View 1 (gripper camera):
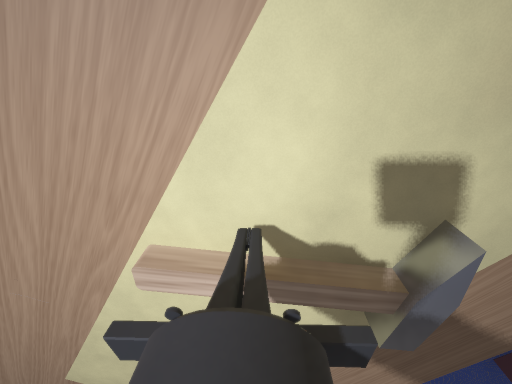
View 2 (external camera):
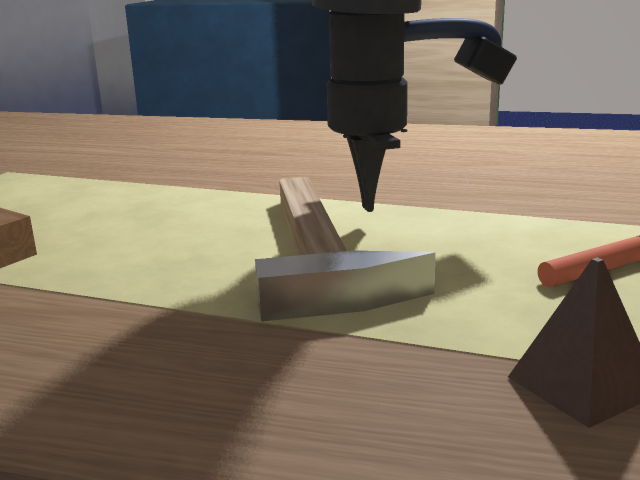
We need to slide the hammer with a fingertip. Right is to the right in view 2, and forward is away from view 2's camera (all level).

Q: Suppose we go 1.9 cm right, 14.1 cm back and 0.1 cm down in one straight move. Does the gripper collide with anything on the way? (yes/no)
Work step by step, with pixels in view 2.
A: Path of the gripper's tip: [367, 209] to [415, 289]
Height above the table: 1.4 cm to 1.2 cm
After 11.3 cm, a finger hits the hammer at [403, 252].
Answer: yes
